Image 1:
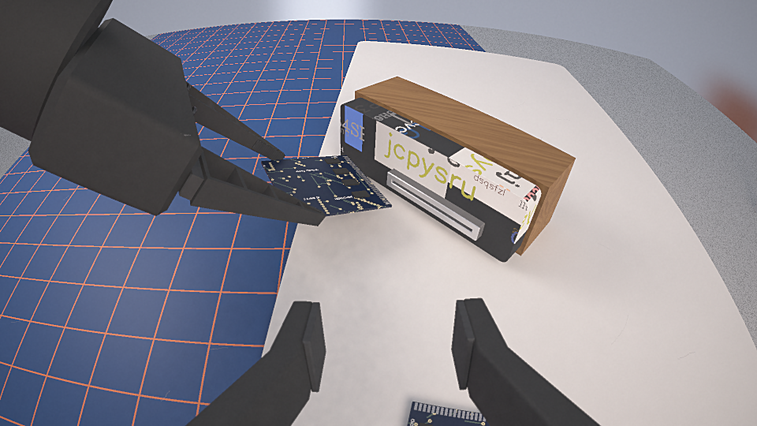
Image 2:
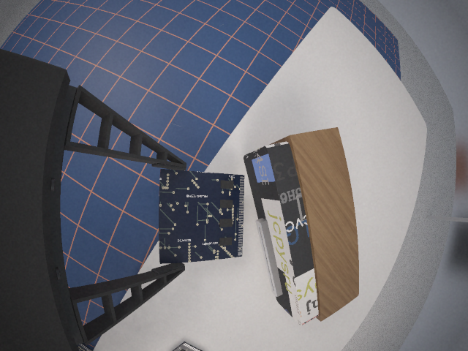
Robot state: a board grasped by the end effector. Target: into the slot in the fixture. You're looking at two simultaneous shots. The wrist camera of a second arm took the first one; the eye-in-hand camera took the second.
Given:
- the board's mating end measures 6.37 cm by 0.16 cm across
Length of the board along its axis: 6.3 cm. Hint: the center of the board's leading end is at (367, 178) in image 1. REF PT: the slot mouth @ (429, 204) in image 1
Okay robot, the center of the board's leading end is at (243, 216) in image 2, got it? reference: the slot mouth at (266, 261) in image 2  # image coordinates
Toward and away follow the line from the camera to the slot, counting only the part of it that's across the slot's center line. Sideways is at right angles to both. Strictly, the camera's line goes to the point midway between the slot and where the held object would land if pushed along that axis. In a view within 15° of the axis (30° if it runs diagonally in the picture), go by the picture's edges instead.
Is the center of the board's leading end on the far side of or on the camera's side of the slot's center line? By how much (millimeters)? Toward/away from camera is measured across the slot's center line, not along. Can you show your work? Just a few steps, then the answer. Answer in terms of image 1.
Image 1: leading end at (367, 178), slot at (429, 204)
Image 2: leading end at (243, 216), slot at (266, 261)
Let g be the gap along the axis, d the offset away from image 1's camera, and s the offset downward in image 1
s ≈ -35.2 mm
In image 1 it looks 23.1 mm out along the axis: 0.76 g + 0.65 d + 0.06 s = 23.1
In image 2 it looks -38.5 mm across the axis (down is positive): -0.91 d + 0.41 s = -38.5
Solving: g = 10.6 mm, d = 26.4 mm
Answer: 26.4 mm to the far side
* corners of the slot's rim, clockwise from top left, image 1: (392, 180), (470, 229), (470, 231), (392, 183)
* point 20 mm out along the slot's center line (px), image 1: (408, 219)
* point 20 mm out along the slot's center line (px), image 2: (244, 269)
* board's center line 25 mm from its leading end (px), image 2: (212, 217)
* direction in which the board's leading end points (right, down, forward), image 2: [0.89, 0.06, 0.45]
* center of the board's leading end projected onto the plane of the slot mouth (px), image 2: (255, 212)
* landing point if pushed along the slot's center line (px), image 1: (378, 172)

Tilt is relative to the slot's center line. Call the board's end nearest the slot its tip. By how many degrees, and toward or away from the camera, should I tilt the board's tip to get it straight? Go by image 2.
18 degrees, toward the camera.

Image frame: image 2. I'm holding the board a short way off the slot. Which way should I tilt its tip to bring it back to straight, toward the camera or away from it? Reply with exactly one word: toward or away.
toward

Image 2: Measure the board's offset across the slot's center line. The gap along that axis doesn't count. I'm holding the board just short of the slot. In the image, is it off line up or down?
up

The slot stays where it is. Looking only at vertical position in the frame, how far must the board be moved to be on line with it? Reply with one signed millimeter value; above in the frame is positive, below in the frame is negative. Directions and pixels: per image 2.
-40.8 mm
